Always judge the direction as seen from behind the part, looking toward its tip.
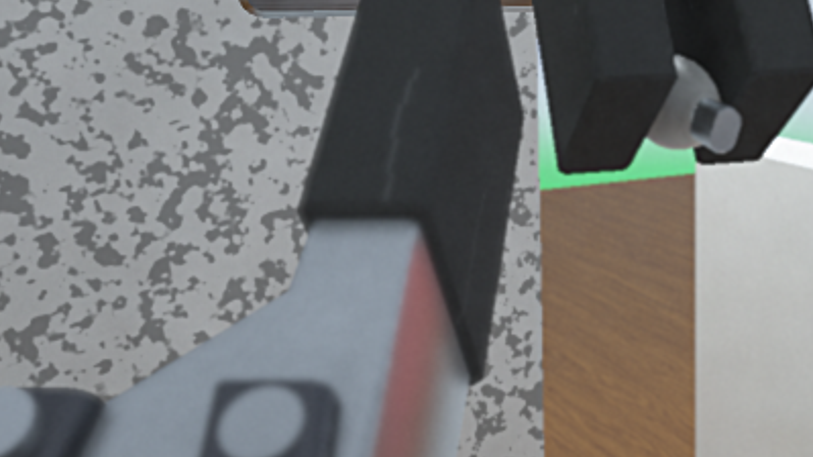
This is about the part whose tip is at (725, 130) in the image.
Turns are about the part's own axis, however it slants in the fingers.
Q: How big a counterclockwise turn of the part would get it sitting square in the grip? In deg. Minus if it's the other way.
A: -17
